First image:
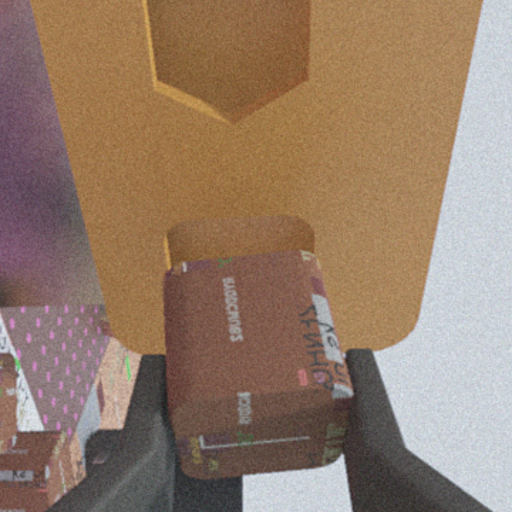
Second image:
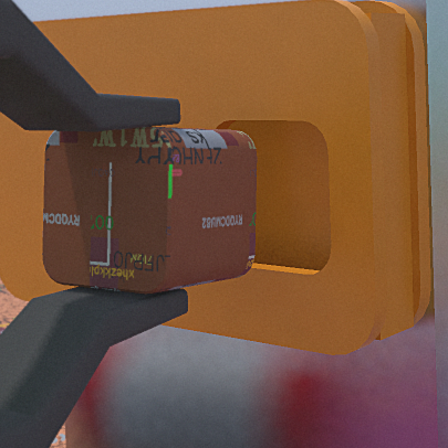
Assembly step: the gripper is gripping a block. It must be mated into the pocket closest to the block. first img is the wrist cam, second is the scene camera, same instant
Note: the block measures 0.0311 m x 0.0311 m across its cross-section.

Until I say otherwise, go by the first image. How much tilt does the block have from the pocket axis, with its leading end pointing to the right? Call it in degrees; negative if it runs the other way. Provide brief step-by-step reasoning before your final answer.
Leading end at (241, 305)
30 mm back along its center line: (260, 434)
If it were straight, that would be at (243, 422)
The difference has a component of 16.9 px to the right
At about 5.67 px/mm, that's 16.9 / 5.67 = 3.0 mm
Its back end leans asin(3.0 / 30) = 6° that way, so its leading end points to the left
Final answer: -6

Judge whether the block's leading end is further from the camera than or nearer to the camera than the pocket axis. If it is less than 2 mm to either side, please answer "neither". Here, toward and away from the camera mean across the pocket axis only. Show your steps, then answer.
The first image: leading end at (241, 305), pocket at (240, 276)
The second image: leading end at (195, 201), pocket at (267, 195)
Let g be the gap along the axis, d the offset away from the first image's camera, and s the offset to the right in the first image
s ≈ 0.2 mm
In the first image it looks 6.1 mm out along the axis: 0.65 g + 0.76 d = 6.1
In the second image it looks 15.5 mm out along the axis: 0.63 g - 0.75 d - 0.17 s = 15.5
Solving: g = 17.0 mm, d = -6.5 mm
Final answer: nearer

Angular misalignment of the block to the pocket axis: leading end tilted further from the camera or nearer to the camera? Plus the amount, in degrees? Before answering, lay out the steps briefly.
Leading end at (241, 305)
30 mm back along its center line: (260, 434)
If it were straight, that would be at (243, 422)
The difference has a component of 13.7 px further from the camera
At about 3.39 px/mm, that's 13.7 / 3.39 = 4.0 mm
Its back end leans asin(4.0 / 30) = 8° that way, so its leading end points nearer to the camera
Final answer: nearer, 8°
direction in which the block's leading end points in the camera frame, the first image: [-0.05, -0.76, 0.64]
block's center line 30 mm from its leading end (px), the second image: (105, 207)
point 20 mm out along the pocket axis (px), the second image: (208, 207)
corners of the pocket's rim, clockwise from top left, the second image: (208, 119), (327, 120), (332, 277), (214, 263)
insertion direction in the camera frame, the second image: [0.62, -0.06, 0.78]
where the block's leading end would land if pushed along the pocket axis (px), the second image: (245, 192)
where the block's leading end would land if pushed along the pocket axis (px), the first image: (240, 254)

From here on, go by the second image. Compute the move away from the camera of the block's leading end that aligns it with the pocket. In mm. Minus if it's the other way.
-6.3
